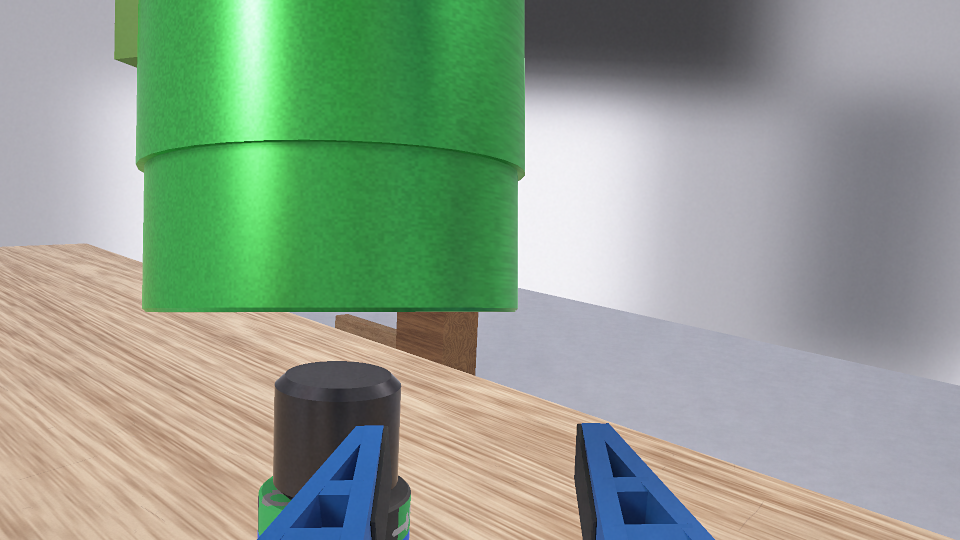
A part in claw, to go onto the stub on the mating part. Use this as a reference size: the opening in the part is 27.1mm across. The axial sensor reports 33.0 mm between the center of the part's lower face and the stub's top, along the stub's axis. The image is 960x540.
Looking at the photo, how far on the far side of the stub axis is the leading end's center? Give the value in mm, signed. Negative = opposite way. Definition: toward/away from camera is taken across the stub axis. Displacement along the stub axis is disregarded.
-102

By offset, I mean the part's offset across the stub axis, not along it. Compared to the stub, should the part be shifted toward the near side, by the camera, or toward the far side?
Toward the far side, 102 mm.

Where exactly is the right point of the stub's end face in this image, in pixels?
(391, 374)

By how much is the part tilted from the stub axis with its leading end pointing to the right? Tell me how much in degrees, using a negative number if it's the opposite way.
+1

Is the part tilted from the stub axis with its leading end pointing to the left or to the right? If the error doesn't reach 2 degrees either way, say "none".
none

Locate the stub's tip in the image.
(338, 374)

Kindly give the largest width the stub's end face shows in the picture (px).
106

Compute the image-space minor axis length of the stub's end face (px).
28

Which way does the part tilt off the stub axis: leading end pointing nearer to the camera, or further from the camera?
Nearer

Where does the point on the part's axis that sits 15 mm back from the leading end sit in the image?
(337, 138)

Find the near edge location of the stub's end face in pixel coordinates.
(338, 388)

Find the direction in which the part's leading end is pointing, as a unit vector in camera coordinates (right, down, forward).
[0.00, 1.00, -0.05]

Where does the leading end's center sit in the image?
(336, 312)
